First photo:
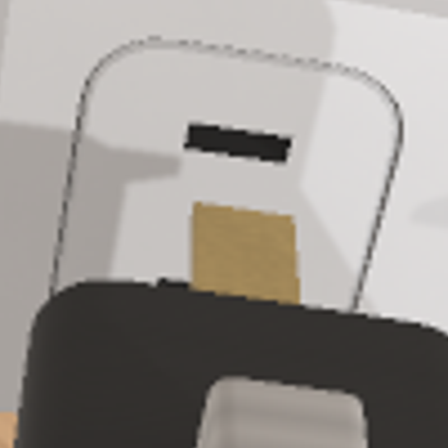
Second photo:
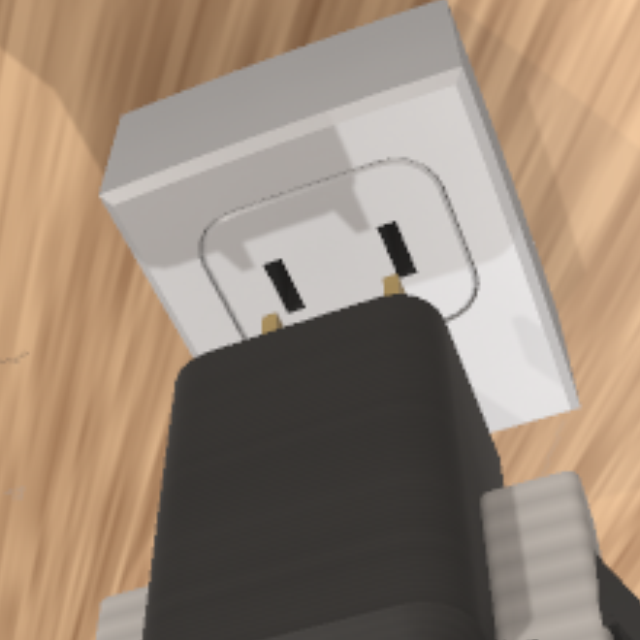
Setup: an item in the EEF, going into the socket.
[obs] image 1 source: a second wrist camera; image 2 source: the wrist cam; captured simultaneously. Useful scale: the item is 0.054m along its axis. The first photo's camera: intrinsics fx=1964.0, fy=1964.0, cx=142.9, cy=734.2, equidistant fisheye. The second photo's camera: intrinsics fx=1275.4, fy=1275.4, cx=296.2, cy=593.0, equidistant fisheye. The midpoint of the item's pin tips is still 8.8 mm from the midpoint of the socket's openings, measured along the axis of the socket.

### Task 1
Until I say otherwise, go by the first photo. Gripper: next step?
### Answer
It's lined up and straight, so slide it straight in.
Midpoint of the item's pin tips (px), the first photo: (223, 296)
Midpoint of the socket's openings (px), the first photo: (220, 221)
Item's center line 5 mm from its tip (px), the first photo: (224, 342)
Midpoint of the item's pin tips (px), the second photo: (340, 316)
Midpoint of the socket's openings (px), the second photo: (340, 268)
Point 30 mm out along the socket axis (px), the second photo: (344, 456)
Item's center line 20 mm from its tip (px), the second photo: (343, 448)
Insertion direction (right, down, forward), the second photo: [0.01, -0.74, 0.67]
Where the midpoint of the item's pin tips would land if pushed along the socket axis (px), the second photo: (339, 269)
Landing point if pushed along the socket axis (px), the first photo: (221, 223)
